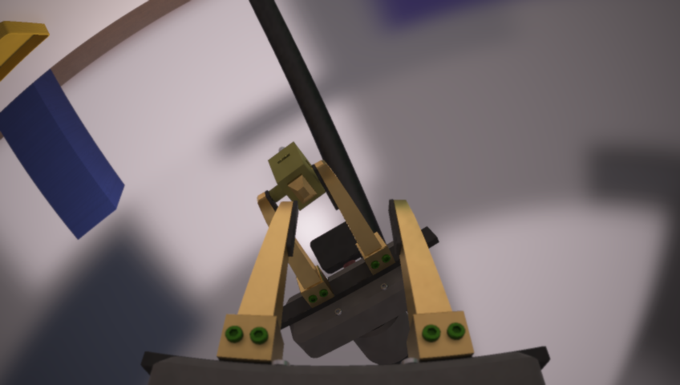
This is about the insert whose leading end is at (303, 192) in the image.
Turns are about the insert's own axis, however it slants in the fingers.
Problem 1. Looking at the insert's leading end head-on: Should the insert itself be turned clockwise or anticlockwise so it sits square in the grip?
Clockwise
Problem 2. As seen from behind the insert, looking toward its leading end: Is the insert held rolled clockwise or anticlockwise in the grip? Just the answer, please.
Clockwise
